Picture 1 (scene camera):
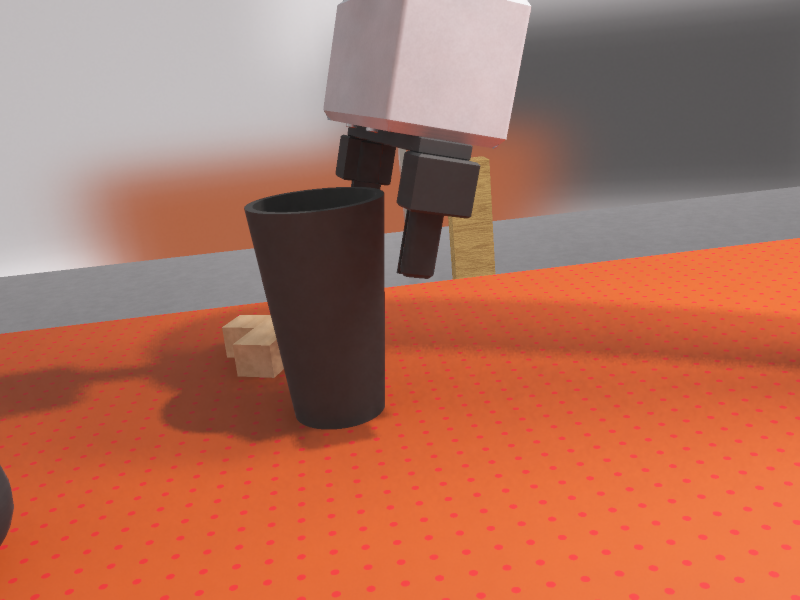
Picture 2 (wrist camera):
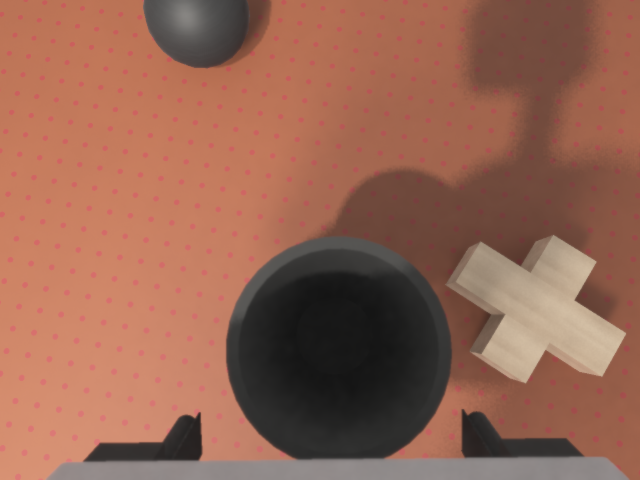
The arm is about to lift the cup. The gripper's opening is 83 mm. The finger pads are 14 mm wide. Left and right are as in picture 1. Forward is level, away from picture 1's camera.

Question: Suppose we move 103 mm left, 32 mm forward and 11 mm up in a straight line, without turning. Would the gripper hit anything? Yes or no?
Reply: Yes
